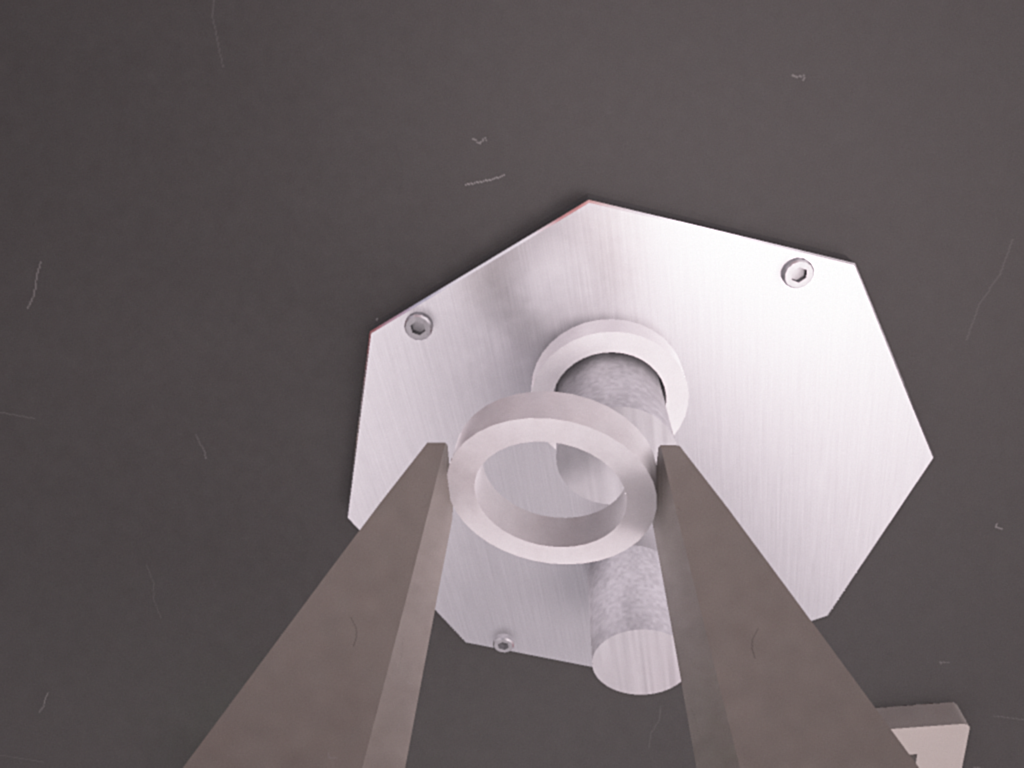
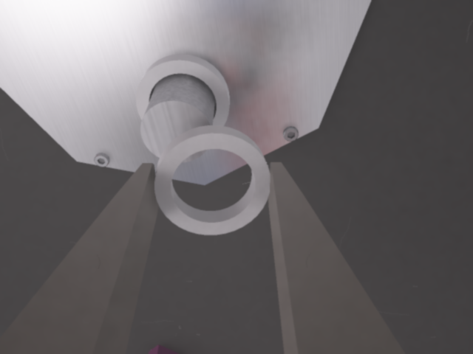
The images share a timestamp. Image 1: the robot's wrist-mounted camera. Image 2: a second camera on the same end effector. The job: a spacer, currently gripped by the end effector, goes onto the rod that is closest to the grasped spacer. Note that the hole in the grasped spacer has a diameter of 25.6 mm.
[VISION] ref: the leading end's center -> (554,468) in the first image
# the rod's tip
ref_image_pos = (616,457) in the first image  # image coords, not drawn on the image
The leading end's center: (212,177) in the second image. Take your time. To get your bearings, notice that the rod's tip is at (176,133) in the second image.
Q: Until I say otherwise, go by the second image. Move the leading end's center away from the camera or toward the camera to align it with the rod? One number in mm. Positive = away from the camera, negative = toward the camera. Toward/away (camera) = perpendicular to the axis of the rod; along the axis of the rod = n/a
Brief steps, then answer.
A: The second image: leading end at (212,177), rod at (176,133)
The first image: leading end at (554,468), rod at (616,457)
Let g be the gap along the axis, d the offset away from the second image's camera, and s the offset to the right in the second image
s ≈ 13.6 mm
In the second image it looks 10.7 mm out along the axis: 0.51 g + 0.85 d - 0.09 s = 10.7
In the first image it looks 0.6 mm out along the axis: 0.59 g - 0.75 d - 0.28 s = 0.6
Solving: g = 14.4 mm, d = 5.4 mm
Answer: -5.4
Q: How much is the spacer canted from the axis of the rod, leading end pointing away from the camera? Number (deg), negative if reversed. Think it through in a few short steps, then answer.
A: Leading end at (212,177)
10 mm back along its center line: (214,192)
If it were straight, that would be at (210,196)
The difference has a component of 4.3 px toward the camera
At about 2.63 px/mm, that's 4.3 / 2.63 = 1.6 mm
Its tail end leans asin(1.6 / 10) = 9° that way, so its leading end points away from the camera
Answer: 9
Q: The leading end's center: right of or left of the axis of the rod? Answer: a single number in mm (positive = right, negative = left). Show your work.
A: Leading end at (212,177), rod at (176,133)
Gap along the axis ≈ 14.3 mm
Pushed straight on, it lands at (214,152)
Its miss has a component of 40.2 px right
Scale that way ≈ 2.95 px/mm
Offset = 40.2 / 2.95 = 13.6 mm
Answer: 13.6
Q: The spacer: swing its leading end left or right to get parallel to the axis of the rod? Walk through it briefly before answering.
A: Leading end at (212,177)
10 mm back along its center line: (214,192)
If it were straight, that would be at (210,196)
The difference has a component of 2.8 px right
At about 3.37 px/mm, that's 2.8 / 3.37 = 0.8 mm
Its tail end leans asin(0.8 / 10) = 5° that way, so its leading end points left
Answer: Right
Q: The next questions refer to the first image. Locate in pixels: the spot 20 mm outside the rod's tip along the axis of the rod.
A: (625,526)
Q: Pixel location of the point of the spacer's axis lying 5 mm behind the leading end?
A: (550,489)
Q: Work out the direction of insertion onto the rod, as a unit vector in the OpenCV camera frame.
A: [0.06, -0.50, 0.87]
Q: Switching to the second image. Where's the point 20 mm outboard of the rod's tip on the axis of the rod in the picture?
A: (168,167)
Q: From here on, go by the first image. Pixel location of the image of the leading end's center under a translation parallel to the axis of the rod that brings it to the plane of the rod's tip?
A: (554,424)
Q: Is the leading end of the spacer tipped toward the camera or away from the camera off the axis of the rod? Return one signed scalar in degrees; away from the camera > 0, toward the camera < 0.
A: -8
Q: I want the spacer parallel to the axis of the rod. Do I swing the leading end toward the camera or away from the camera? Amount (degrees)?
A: 8° away
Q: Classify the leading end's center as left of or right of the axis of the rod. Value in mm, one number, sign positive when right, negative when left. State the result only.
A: -11.6
